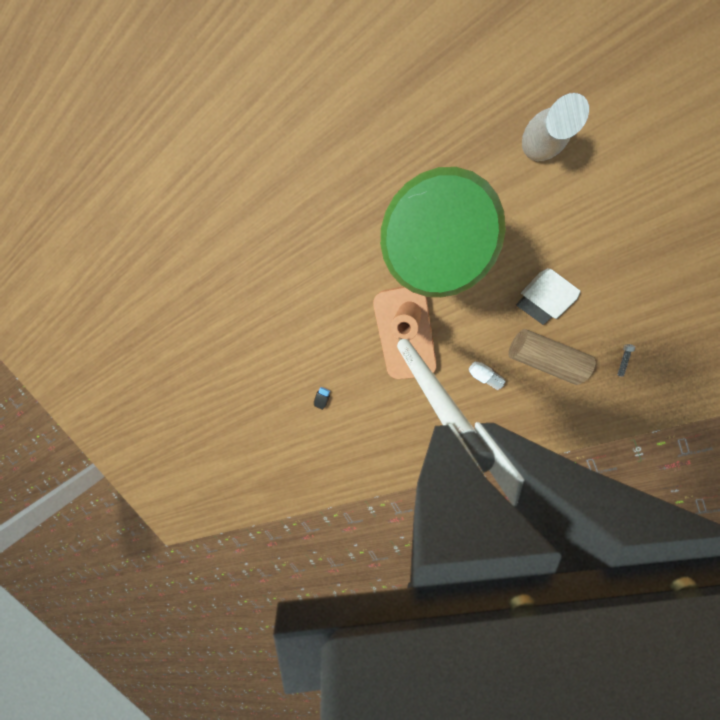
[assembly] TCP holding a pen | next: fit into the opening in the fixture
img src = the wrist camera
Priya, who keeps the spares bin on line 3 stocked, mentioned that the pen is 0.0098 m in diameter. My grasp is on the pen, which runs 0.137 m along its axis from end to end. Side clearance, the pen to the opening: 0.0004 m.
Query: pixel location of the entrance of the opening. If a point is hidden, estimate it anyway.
[404, 328]
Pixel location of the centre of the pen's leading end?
[399, 337]
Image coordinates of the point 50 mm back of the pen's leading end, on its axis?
[416, 364]
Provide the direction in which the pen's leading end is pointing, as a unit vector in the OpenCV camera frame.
[-0.09, -0.39, 0.92]
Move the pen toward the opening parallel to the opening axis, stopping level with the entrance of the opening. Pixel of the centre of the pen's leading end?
[400, 333]
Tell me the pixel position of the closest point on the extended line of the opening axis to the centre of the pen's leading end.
[402, 332]
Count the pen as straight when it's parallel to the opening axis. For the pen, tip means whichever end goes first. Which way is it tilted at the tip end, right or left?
left
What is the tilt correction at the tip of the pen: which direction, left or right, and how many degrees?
Right, 18.2°
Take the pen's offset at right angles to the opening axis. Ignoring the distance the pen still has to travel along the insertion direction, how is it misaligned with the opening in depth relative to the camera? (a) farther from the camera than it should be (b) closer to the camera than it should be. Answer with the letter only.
a
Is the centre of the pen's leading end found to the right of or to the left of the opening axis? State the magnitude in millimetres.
left, 1 mm
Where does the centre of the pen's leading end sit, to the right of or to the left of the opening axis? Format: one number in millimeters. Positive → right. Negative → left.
-1
